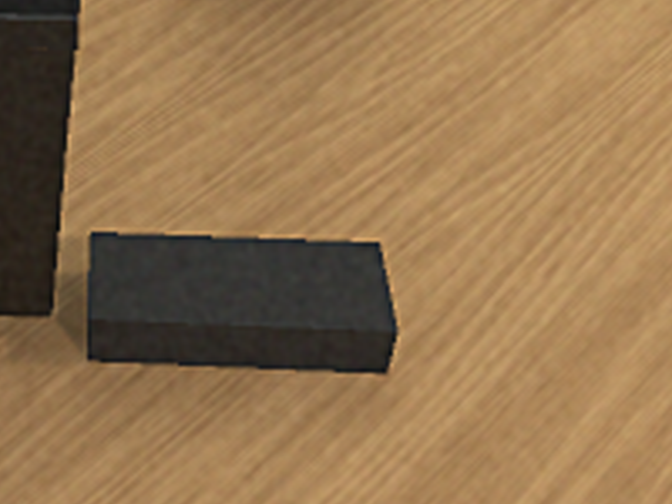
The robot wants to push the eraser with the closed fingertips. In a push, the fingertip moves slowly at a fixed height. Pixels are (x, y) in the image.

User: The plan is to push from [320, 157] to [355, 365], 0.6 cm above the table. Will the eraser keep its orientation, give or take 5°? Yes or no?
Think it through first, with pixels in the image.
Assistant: In the image, it goes mostly down.
The center of mass is at [235, 301].
The push's line passes right of the center of mass.
Pushing down, right of the center of mass, turns it clockwise.
Answer: No
